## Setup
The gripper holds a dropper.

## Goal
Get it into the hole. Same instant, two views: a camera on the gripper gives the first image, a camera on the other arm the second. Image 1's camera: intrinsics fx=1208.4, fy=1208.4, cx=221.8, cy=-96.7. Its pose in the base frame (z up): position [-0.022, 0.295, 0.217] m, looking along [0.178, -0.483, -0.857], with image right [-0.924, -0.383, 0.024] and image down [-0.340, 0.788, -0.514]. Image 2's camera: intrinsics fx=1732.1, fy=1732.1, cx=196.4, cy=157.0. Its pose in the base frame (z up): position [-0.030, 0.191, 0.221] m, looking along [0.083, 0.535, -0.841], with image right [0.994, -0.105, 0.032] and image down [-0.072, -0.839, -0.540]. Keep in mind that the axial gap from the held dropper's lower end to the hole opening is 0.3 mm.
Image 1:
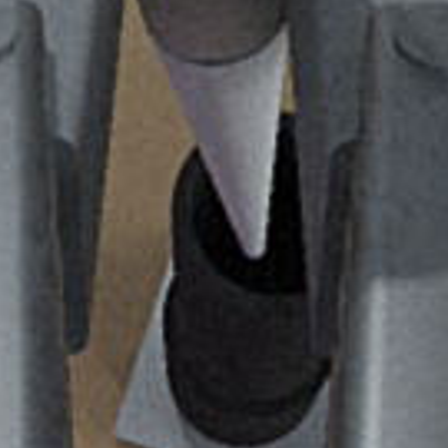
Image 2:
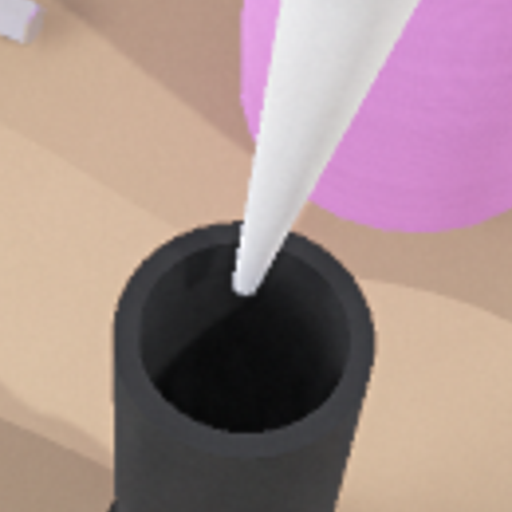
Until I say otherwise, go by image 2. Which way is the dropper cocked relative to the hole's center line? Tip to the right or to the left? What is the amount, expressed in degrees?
left, 6 degrees

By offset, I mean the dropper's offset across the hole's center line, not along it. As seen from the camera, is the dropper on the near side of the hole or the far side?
far

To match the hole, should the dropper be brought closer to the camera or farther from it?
Closer
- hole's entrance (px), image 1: [275, 209]
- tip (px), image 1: [253, 247]
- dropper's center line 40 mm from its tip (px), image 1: [227, 77]
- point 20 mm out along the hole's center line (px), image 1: [289, 145]
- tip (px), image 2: [245, 283]
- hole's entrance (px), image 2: [244, 334]
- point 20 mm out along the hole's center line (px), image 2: [258, 213]
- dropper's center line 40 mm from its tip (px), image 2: [345, 1]
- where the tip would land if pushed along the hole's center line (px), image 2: [245, 285]
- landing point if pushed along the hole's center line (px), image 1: [253, 248]
